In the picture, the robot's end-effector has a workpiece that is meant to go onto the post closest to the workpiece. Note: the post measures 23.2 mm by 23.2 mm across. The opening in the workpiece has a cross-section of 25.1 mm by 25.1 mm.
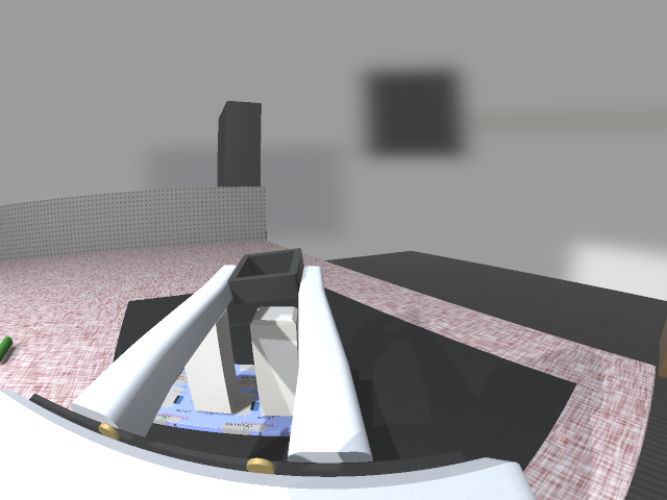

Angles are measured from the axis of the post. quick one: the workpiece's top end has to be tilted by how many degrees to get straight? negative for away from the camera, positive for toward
-11°
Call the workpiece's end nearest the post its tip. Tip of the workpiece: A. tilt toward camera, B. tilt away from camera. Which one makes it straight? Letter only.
A
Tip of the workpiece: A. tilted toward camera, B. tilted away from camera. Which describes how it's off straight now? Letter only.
B
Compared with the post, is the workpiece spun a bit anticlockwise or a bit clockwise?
clockwise
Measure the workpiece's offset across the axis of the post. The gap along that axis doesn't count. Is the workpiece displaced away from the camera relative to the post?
No
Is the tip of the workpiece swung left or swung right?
It's swung right.
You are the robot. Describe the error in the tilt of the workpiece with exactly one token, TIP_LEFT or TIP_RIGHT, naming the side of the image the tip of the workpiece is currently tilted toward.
TIP_RIGHT
